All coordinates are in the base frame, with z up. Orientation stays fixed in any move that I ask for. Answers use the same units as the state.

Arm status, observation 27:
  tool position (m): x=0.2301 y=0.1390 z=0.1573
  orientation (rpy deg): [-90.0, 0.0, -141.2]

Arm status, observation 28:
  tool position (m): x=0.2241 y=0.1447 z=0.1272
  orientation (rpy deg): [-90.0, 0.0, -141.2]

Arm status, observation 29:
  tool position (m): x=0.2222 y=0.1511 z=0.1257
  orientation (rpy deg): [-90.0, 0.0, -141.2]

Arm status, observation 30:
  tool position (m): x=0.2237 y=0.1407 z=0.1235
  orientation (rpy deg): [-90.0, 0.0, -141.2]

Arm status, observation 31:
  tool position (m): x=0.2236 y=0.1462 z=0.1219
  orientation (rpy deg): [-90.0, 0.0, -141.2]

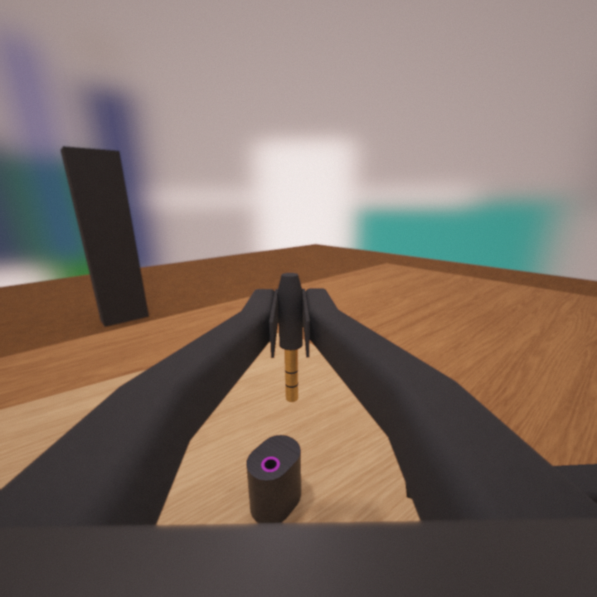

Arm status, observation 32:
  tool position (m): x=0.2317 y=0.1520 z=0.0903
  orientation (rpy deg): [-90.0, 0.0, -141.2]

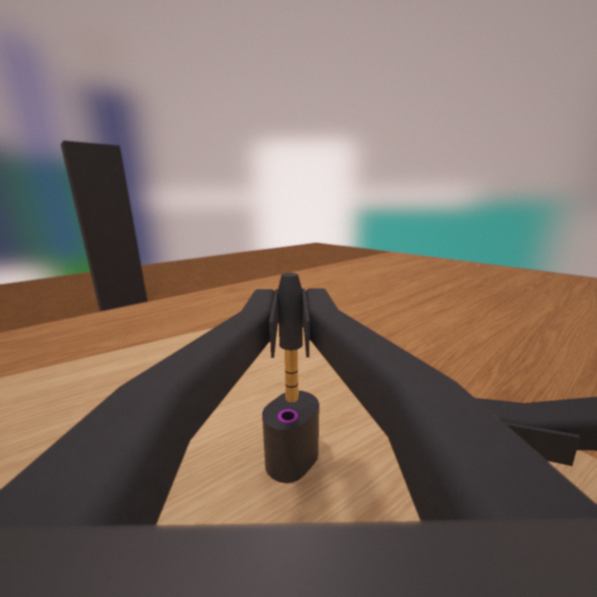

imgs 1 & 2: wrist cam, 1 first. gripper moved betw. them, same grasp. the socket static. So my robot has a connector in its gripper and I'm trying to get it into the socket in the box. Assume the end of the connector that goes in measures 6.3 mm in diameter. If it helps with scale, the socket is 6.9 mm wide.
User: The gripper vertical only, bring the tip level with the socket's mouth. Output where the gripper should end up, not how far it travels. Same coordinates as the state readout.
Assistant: x=0.2317 y=0.1520 z=0.0821
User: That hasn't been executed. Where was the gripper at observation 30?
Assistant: x=0.2237 y=0.1407 z=0.1235
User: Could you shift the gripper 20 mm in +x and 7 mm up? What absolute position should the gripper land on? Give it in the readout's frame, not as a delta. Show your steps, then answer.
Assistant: Now at x=0.2317 y=0.1520 z=0.0903
Move by x=0.0200 y=0.0000 z=0.0070
x: 0.2317 + 0.0200 = 0.2517
y: 0.1520 + 0.0000 = 0.1520
z: 0.0903 + 0.0070 = 0.0973
Answer: x=0.2517 y=0.1520 z=0.0973
